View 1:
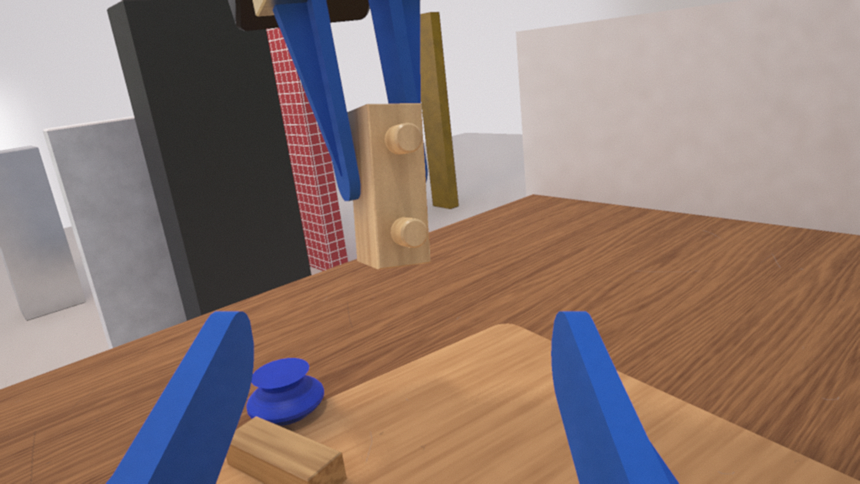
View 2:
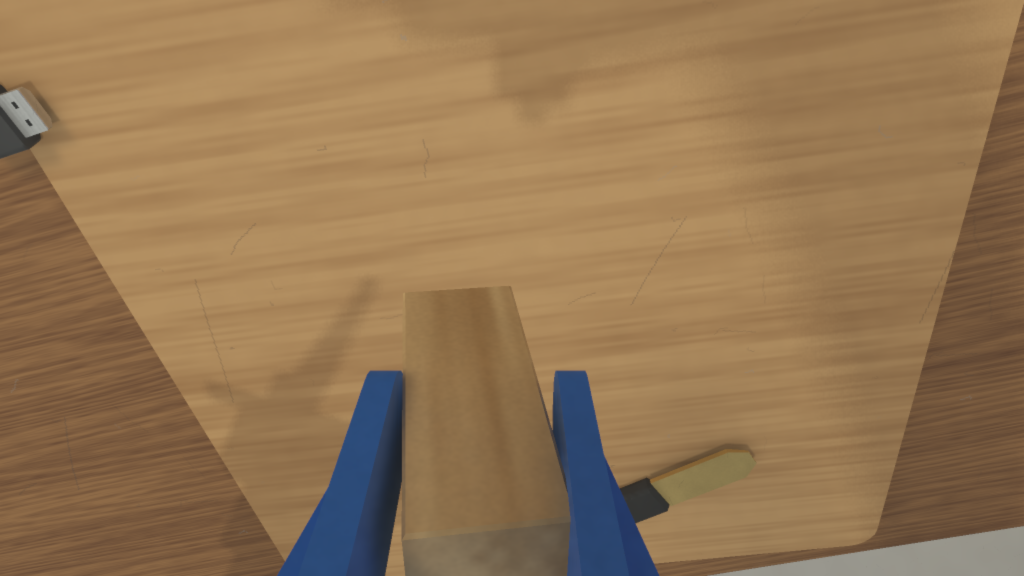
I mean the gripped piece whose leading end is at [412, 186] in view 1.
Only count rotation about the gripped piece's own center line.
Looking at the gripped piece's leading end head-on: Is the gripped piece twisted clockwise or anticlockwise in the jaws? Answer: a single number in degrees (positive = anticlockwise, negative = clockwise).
-7.4
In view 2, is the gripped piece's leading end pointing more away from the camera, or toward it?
away
